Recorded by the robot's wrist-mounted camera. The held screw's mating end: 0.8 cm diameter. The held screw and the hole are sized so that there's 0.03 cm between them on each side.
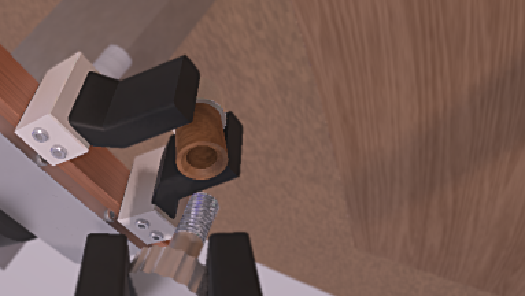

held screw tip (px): (204, 202)
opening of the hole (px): (202, 161)
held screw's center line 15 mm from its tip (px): (186, 245)
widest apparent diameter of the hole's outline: 31 px
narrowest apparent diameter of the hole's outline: 23 px
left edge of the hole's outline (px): (186, 162)
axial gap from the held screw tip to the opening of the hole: 11.0 mm
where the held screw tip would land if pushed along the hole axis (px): (202, 172)
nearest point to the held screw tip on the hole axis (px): (204, 190)
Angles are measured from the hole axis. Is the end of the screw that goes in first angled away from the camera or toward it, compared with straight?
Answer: away
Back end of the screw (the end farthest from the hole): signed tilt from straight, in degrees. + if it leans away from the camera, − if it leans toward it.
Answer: -3°
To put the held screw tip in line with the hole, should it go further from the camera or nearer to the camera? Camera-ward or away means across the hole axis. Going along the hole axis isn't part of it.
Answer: nearer
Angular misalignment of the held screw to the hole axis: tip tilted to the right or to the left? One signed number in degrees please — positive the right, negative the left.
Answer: 21
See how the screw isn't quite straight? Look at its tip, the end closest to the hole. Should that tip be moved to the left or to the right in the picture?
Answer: Left
